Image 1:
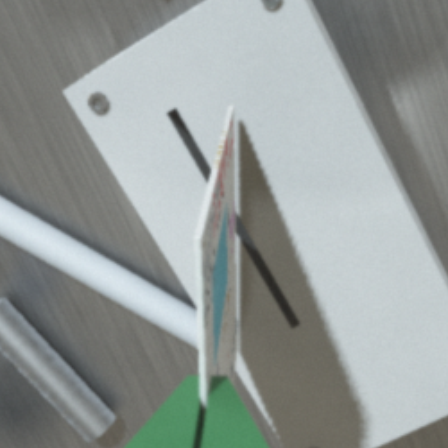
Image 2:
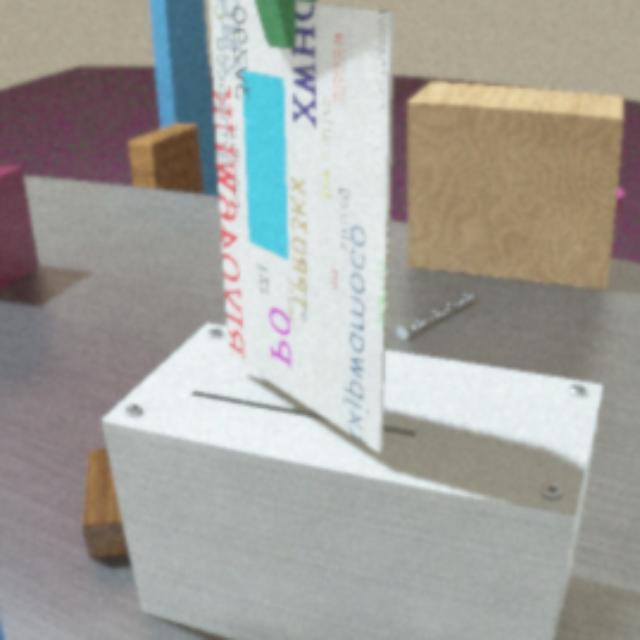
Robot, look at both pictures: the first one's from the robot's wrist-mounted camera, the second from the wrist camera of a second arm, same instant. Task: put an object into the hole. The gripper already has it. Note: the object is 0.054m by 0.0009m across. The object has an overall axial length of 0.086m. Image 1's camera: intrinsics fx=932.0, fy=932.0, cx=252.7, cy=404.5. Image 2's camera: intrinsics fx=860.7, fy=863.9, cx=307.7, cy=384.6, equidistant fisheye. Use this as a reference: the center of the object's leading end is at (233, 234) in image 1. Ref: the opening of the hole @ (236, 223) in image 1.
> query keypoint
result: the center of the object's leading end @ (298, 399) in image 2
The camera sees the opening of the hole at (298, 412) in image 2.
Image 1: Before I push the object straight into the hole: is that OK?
Not yet. Turn the object 29° counterclockwise, as seen from its back end. Shift the object 1.1 mm toward the camera. Then guide it straight in.
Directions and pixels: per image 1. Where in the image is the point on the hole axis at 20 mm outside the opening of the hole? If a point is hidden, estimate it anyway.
(230, 251)
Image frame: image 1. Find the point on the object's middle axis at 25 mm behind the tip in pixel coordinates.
(227, 273)
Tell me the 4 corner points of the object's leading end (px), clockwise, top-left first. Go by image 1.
(229, 112), (233, 112), (237, 341), (233, 341)
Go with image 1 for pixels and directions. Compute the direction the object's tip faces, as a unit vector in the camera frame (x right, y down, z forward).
[0.03, -0.47, 0.88]
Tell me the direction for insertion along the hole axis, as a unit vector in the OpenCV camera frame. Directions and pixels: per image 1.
[0.05, -0.45, 0.89]
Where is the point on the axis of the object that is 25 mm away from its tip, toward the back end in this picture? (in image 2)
(296, 296)
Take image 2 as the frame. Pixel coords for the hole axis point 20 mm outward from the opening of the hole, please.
(293, 333)
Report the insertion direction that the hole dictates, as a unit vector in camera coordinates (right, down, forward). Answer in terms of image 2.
[0.04, 0.86, 0.50]
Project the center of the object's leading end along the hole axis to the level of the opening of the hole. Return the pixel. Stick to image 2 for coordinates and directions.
(299, 415)
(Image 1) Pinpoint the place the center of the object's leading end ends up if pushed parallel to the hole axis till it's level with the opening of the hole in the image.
(234, 228)
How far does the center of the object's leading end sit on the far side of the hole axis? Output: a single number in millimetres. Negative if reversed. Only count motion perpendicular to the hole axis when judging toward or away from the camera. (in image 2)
-1.1
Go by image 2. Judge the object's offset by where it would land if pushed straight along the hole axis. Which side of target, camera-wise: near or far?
Near.
